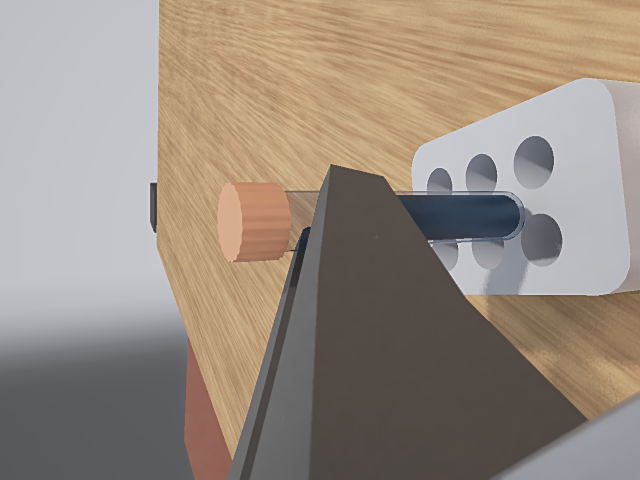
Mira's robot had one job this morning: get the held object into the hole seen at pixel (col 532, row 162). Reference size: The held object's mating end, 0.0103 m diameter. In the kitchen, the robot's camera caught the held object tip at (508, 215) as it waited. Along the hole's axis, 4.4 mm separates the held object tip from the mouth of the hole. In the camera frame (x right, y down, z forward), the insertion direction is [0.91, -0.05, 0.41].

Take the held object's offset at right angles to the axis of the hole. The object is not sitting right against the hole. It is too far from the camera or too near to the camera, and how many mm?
Too far from the camera, by 2.2 mm.
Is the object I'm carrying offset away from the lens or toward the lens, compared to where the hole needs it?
It's offset away from the lens.
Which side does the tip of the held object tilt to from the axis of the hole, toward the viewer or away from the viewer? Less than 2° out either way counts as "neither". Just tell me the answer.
away
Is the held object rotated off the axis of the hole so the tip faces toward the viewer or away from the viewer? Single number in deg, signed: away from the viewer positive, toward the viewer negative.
3
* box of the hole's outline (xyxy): [513, 136, 554, 189]
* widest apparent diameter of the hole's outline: 54 px
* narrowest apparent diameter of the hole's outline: 40 px
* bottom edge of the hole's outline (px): (532, 189)
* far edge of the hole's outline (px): (513, 164)
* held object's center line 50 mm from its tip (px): (291, 221)
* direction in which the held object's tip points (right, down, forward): [0.89, -0.04, 0.46]
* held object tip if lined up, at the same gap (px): (516, 162)
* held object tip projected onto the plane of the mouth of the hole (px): (524, 215)
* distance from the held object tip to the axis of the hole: 11.2 mm
